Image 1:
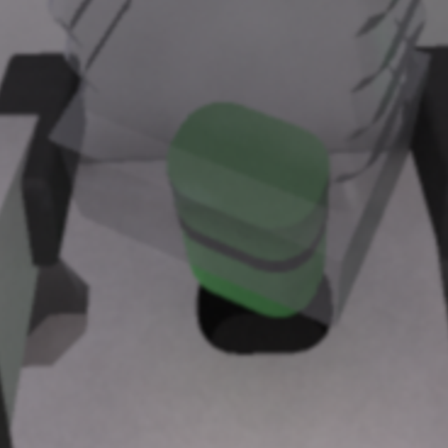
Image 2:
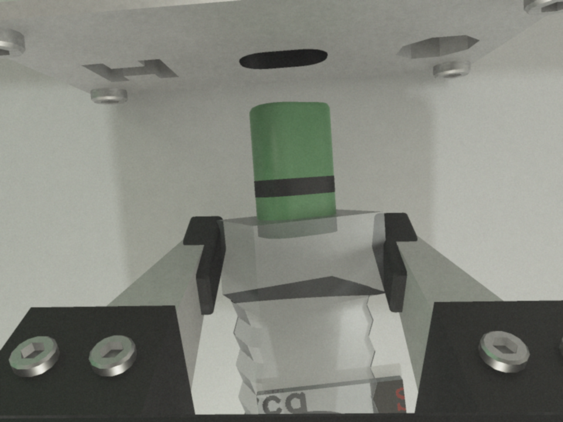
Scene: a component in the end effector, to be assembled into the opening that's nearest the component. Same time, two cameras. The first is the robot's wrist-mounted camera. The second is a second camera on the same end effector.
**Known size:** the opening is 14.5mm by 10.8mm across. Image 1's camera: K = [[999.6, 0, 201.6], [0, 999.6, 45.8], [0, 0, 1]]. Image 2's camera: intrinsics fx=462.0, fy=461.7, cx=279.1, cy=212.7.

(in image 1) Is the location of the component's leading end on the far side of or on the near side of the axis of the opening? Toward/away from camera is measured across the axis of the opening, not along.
Far side
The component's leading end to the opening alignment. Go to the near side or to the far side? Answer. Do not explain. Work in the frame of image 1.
Near side
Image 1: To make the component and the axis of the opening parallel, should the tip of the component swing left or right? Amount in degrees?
0°
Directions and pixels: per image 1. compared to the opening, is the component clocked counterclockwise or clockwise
clockwise
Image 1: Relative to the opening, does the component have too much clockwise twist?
Yes.
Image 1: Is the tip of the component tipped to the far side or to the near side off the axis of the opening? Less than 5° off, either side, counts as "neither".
neither
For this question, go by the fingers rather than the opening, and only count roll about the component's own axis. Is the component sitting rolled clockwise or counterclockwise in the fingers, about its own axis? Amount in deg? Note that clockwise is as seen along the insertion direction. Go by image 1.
26° clockwise
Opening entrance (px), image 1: (264, 303)
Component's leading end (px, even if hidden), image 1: (256, 261)
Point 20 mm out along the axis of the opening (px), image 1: (257, 226)
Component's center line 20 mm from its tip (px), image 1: (248, 171)
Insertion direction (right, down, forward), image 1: [0.08, 0.56, 0.82]
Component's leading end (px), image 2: (289, 106)
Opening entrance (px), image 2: (283, 59)
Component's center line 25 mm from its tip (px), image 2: (299, 252)
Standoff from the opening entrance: 7 mm
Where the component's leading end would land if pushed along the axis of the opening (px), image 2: (286, 62)
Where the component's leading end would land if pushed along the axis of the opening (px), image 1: (259, 287)
